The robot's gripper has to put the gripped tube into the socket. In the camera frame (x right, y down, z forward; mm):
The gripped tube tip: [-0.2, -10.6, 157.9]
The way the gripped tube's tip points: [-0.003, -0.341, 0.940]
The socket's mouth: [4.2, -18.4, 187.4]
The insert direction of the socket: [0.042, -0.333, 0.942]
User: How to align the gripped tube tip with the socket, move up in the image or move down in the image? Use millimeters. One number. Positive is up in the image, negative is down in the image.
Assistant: -2.5

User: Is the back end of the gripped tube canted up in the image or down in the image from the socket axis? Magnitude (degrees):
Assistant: 0°

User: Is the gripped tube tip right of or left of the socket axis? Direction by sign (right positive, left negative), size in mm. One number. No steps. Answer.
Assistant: -3.2

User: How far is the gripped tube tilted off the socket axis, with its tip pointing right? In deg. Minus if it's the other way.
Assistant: -3
